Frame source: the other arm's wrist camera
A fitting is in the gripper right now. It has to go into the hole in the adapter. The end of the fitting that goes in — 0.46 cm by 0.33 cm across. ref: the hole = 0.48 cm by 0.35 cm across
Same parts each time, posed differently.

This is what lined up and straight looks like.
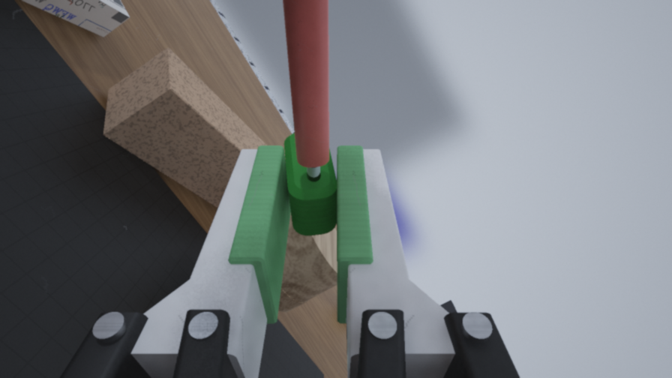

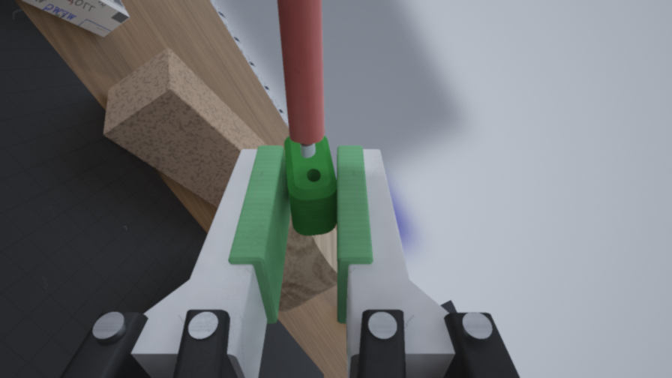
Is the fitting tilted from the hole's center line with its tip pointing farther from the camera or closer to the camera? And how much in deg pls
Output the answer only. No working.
7.4° closer
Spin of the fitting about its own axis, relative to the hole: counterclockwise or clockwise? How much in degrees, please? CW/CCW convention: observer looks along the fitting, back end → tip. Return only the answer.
18.8° clockwise
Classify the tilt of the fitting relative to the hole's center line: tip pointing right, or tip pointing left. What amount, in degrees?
0.0°

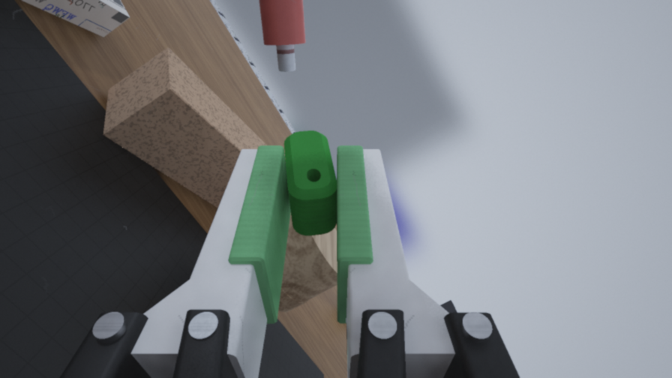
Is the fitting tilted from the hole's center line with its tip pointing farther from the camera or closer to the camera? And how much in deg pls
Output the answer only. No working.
19.7° closer
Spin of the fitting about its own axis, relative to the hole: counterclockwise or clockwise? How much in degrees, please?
0.0°
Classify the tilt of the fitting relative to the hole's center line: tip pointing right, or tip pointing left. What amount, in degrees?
0.5° right

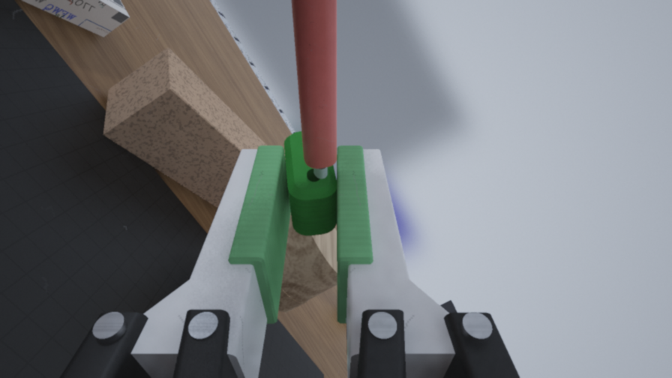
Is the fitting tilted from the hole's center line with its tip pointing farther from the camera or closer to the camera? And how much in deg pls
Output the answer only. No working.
2.8° closer
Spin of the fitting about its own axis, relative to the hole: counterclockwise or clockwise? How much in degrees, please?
7.9° counterclockwise
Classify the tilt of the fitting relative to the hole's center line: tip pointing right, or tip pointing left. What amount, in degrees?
0.5° right

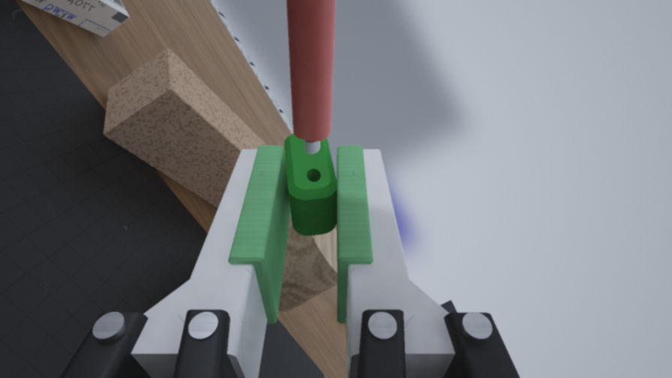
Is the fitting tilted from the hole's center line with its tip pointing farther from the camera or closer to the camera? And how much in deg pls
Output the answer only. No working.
1.3° closer
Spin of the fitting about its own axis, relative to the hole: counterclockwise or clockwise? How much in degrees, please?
23.4° clockwise
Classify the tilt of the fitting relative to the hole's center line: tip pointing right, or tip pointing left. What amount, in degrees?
1.8° left
